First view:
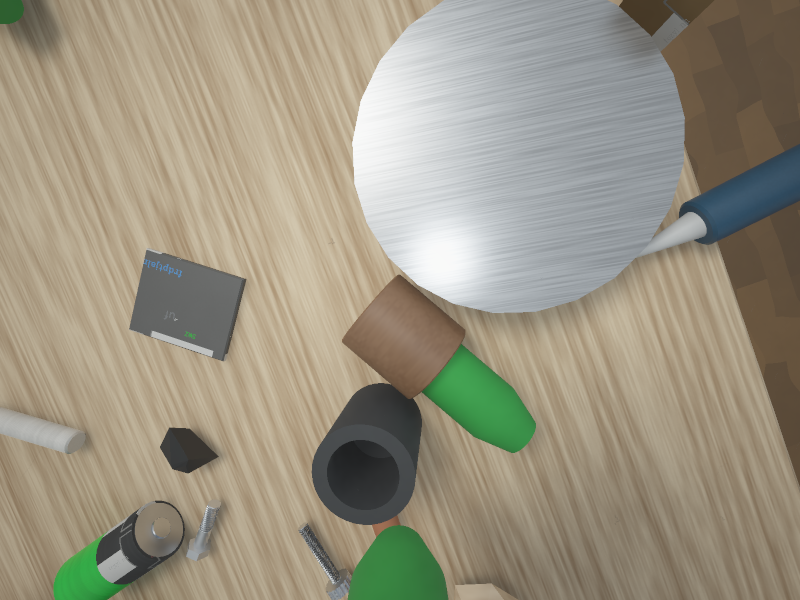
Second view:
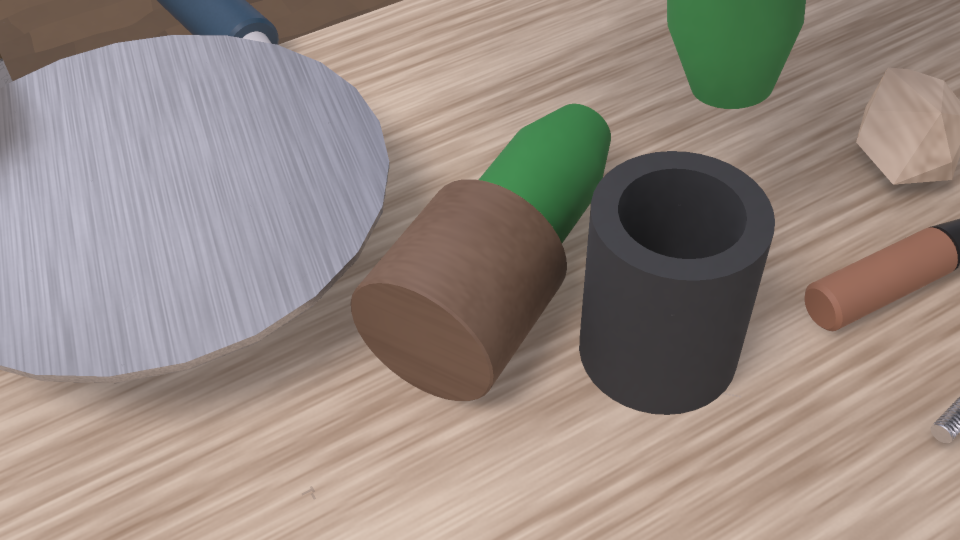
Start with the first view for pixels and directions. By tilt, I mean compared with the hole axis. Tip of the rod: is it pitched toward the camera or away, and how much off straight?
Away, 6.6°

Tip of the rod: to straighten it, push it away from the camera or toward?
Toward

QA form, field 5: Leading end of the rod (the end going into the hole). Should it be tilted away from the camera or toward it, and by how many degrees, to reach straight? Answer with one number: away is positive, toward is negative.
-6.6°

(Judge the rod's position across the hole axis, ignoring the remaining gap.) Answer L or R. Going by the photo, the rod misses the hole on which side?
R

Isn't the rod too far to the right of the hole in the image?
Yes

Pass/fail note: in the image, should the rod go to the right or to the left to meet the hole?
To the left

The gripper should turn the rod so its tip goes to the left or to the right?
So the tip goes to the right.

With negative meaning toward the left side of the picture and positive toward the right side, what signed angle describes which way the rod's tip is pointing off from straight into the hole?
-4.4°

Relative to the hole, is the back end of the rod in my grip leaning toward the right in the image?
Yes

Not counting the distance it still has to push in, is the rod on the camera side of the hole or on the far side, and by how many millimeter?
On the far side, 8.5 mm.

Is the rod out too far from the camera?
Yes
